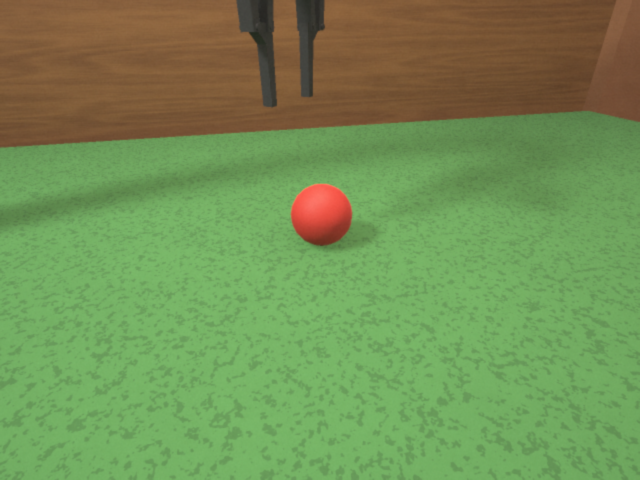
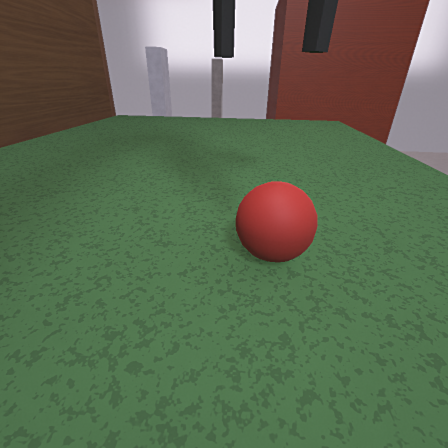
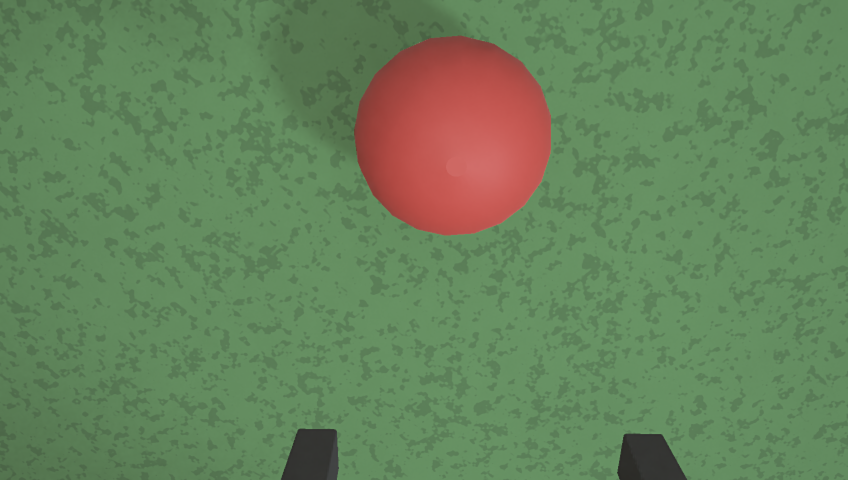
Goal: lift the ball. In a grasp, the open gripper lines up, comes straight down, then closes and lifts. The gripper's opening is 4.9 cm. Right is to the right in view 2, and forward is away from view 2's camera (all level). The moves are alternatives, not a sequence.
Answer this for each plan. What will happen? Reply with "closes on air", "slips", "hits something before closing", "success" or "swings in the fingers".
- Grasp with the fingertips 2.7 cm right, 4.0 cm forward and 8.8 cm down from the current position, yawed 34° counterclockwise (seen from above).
slips
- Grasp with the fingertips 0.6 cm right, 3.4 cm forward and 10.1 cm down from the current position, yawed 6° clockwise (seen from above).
hits something before closing
